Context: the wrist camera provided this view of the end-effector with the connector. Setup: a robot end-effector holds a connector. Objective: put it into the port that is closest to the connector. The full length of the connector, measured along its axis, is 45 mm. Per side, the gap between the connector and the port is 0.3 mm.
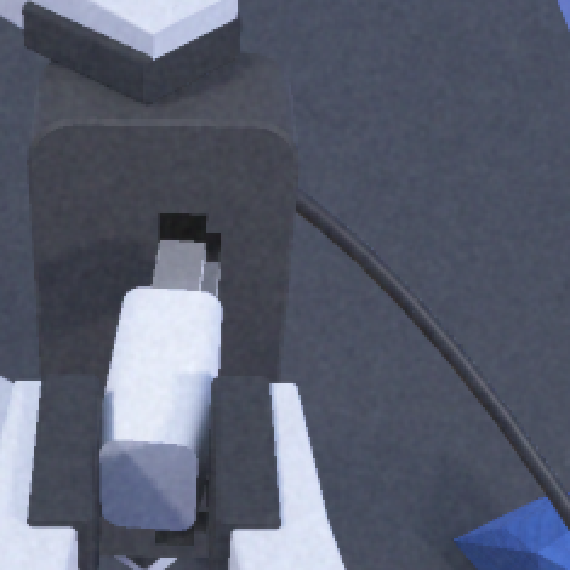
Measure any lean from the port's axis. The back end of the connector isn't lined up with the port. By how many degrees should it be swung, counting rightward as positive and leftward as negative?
+6°

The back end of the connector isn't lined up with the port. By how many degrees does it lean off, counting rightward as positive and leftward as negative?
-6°
